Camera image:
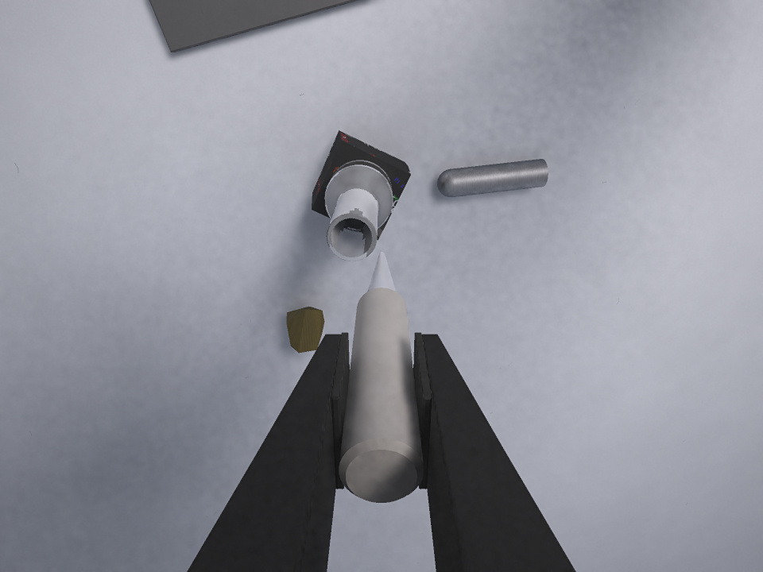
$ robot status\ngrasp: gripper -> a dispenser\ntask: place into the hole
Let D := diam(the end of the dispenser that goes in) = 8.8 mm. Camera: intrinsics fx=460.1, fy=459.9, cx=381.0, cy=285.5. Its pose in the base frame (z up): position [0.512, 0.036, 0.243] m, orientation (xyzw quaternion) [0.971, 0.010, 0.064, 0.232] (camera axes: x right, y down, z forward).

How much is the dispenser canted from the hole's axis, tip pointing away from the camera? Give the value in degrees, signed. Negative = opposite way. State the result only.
0

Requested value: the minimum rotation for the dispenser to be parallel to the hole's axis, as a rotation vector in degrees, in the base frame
[0, 0, 0]

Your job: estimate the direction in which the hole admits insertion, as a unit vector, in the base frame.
[0.12, -0.05, -0.99]

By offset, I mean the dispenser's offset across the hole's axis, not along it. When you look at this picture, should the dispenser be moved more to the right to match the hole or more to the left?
left

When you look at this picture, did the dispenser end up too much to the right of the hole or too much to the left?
right

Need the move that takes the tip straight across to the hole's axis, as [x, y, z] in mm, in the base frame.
[-9.9, 1.3, -1.3]

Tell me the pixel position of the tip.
(381, 254)

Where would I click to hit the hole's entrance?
(351, 238)

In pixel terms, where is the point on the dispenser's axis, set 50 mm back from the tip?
(381, 335)

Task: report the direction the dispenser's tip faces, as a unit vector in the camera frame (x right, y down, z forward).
[0.00, -0.41, 0.91]

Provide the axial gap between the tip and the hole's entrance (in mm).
11 mm

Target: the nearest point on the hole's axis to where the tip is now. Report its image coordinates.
(349, 248)

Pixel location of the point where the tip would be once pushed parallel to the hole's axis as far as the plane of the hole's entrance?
(381, 243)
